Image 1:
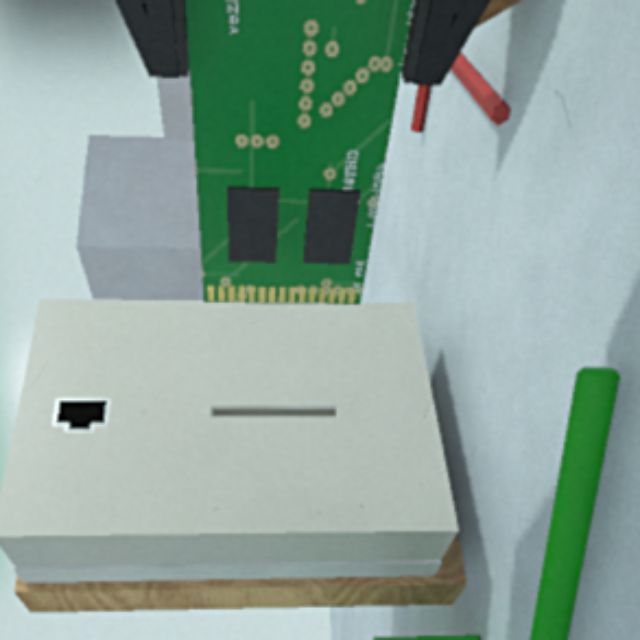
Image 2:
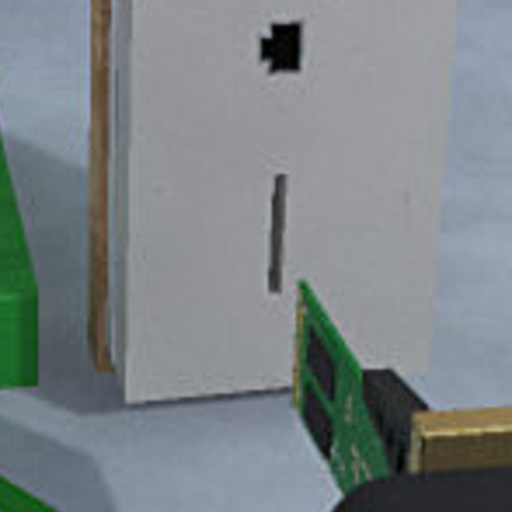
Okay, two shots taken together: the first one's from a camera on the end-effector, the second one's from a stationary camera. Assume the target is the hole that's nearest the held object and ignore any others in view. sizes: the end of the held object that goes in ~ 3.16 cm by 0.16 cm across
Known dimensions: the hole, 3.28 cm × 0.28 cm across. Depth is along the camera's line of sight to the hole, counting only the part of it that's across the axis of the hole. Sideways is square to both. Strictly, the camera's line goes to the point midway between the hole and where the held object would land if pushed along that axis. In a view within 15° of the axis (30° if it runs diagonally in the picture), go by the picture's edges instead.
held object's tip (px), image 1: (282,301)
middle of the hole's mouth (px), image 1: (274,411)
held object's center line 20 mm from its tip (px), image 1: (288,206)
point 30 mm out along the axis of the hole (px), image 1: (279,327)
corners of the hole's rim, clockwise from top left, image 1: (212,407), (335,407), (336,416), (212,416)
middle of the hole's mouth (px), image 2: (276,236)
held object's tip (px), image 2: (297,342)
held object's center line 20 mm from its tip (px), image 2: (330,397)
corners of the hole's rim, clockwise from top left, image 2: (273,177), (285,176), (279,295), (268,296)
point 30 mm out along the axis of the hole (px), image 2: (310,306)
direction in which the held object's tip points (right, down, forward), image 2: [-0.27, -0.32, 0.91]
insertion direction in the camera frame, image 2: [-0.19, -0.32, 0.93]
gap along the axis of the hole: 43.3 mm
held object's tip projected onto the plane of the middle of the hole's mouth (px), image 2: (250,237)
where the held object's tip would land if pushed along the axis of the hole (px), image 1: (274,431)
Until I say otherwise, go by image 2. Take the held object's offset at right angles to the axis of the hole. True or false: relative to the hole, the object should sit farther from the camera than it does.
True
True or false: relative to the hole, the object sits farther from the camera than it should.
False
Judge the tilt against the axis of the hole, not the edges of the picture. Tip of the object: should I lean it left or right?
Right.
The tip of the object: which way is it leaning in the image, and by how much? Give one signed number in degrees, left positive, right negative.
5°
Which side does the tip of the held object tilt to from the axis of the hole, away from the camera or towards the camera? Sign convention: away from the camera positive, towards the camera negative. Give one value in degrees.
-2
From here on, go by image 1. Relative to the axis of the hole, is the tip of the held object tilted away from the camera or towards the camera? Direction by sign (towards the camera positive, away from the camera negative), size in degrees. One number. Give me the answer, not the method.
5
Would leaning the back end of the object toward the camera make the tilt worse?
No
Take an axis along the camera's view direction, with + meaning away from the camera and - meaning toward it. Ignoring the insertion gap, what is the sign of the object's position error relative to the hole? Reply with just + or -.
-
